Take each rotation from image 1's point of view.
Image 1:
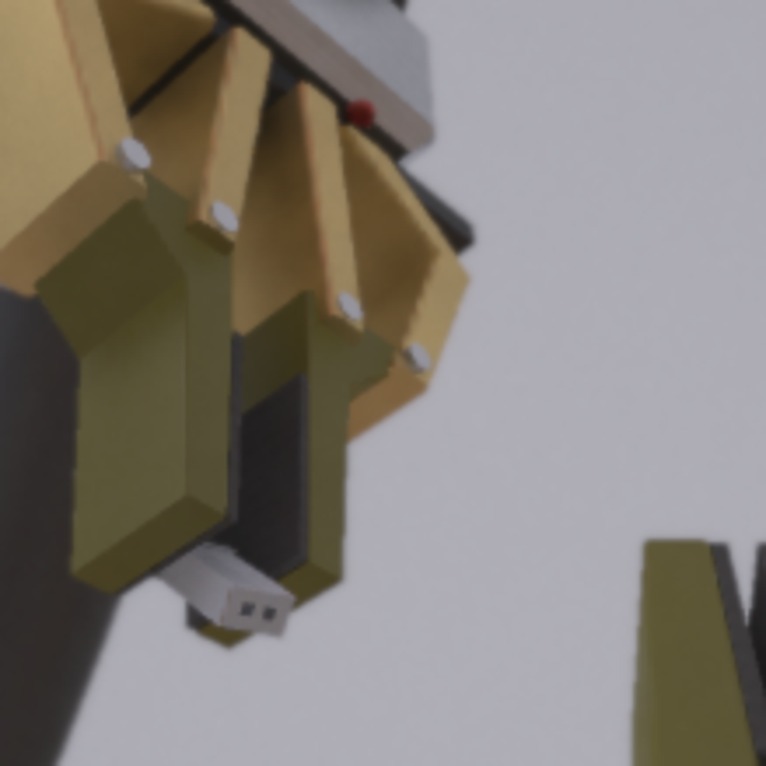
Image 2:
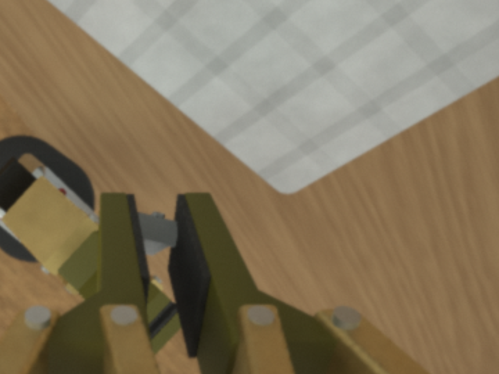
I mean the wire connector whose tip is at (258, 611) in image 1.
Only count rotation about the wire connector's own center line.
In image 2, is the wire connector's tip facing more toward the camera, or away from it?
away
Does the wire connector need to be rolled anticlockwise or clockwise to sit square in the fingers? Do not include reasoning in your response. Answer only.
clockwise
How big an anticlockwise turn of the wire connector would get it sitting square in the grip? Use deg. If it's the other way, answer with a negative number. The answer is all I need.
-13
